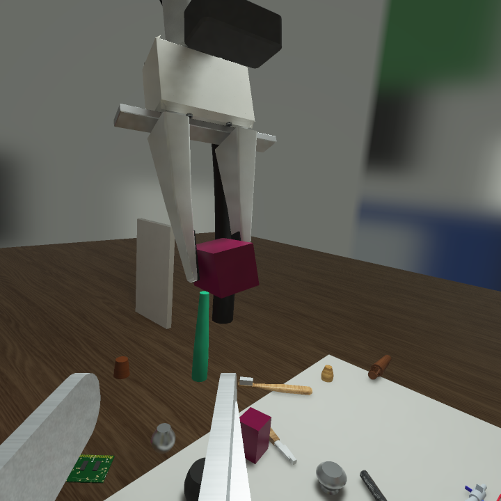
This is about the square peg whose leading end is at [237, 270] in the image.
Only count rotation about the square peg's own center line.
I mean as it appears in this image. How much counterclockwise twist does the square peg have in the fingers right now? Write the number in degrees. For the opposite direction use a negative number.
13.2
